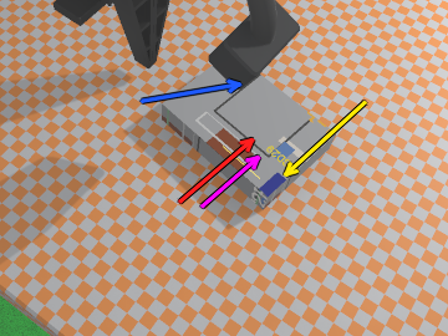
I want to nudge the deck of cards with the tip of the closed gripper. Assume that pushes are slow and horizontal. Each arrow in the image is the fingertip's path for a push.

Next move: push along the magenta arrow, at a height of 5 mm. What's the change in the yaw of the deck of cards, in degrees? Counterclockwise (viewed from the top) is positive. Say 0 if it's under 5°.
22
